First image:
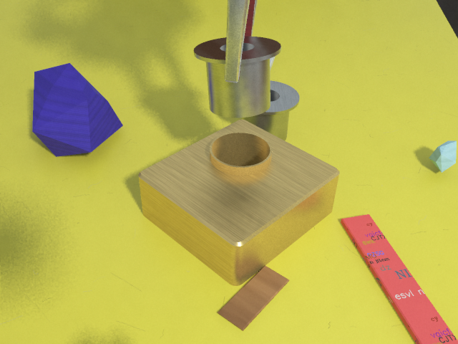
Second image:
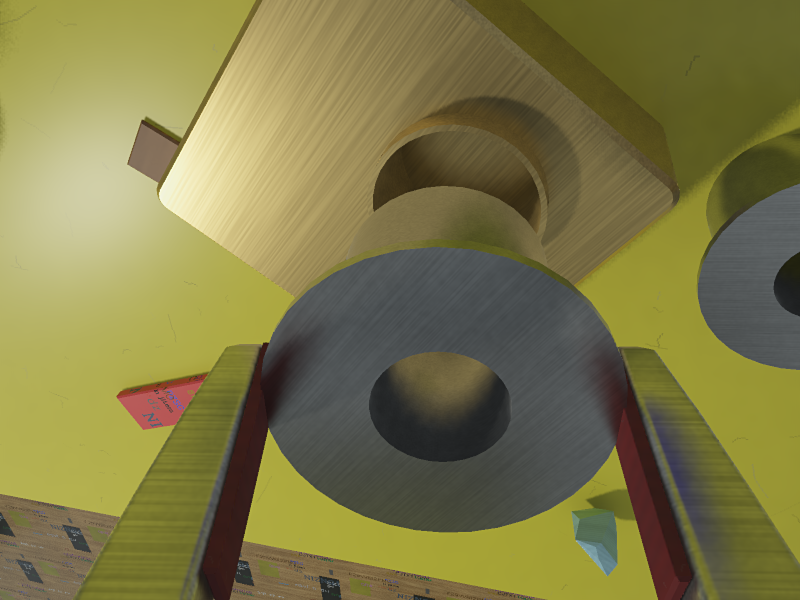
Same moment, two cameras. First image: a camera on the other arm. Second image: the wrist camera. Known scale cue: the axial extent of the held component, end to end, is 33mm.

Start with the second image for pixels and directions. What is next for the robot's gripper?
Tilt the held component's tail end 6.5° left and 6.9° away from the camera, pivoting on its leading end. Move the held component 2 mm left and 2 mm away from the camera. Then guide it straight in.
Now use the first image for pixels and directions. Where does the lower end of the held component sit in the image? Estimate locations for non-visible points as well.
(239, 105)
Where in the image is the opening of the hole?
(240, 148)
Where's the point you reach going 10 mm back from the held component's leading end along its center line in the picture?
(239, 88)
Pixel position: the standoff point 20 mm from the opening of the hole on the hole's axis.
(242, 119)
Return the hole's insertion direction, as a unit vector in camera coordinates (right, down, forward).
[-0.02, 0.80, 0.61]
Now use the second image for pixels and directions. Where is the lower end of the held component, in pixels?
(445, 281)
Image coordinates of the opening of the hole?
(454, 211)
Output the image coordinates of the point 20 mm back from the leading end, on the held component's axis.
(442, 351)
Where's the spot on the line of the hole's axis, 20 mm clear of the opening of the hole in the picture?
(438, 265)
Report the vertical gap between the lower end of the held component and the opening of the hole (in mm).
27
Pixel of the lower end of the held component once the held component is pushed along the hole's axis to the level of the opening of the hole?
(467, 204)
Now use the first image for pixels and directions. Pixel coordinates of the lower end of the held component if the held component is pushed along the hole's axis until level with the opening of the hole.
(238, 146)
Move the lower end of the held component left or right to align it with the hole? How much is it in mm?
2 mm right
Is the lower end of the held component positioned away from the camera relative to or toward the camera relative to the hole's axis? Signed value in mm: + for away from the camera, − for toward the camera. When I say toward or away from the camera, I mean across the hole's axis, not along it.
+3
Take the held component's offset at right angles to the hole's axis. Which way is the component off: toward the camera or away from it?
Away from the camera, 3 mm.
